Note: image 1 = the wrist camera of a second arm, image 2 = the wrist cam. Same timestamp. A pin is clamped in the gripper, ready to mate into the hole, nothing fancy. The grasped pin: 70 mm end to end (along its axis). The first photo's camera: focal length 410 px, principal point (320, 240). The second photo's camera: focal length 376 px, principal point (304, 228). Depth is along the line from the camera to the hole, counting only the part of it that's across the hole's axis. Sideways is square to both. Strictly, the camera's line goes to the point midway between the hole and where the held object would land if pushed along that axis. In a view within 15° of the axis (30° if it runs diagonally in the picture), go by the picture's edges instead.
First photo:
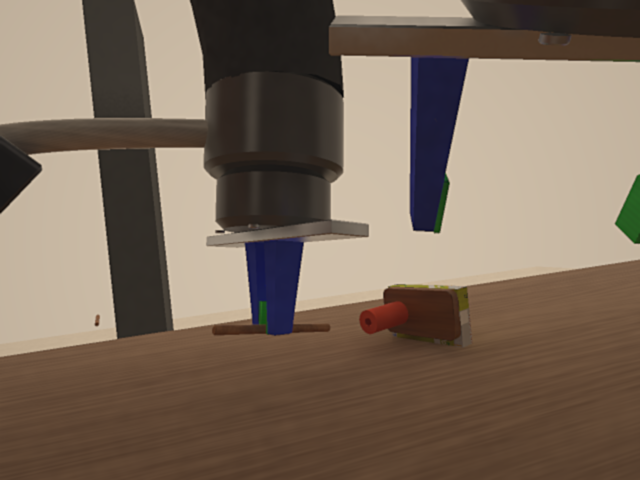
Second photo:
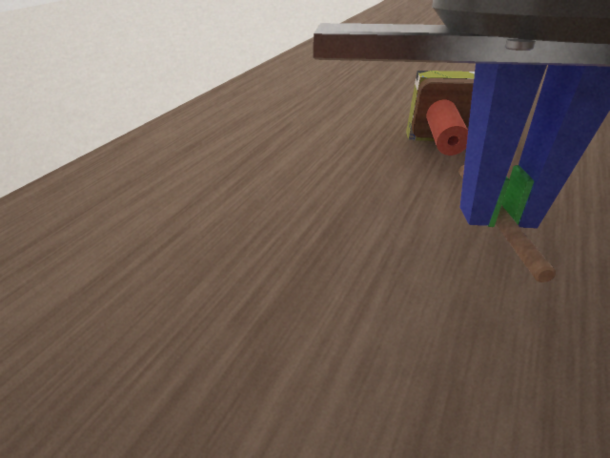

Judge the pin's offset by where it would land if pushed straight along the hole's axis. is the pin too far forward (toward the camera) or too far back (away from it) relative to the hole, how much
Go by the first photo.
too far back, 2 mm
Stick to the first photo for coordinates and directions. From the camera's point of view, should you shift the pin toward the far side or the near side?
The near side
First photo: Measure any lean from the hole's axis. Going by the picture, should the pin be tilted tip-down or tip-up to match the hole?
tip-up
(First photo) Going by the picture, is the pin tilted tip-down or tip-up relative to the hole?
tip-down
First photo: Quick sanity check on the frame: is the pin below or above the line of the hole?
Above
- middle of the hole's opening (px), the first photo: (368, 322)
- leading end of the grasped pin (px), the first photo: (328, 327)
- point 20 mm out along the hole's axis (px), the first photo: (344, 329)
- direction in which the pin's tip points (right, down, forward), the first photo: [0.77, 0.12, 0.63]
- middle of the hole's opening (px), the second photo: (453, 141)
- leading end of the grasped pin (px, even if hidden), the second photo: (464, 169)
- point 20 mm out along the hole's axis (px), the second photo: (463, 163)
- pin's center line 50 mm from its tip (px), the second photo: (512, 232)
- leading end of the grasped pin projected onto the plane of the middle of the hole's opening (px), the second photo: (449, 135)
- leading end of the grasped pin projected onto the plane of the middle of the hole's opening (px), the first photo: (364, 317)
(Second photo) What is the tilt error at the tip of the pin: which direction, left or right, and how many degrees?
Left, 6°
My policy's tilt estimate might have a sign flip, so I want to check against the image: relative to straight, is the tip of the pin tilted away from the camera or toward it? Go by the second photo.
The tip is tilted away from the camera.
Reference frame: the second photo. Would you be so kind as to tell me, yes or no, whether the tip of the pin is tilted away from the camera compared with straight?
Yes
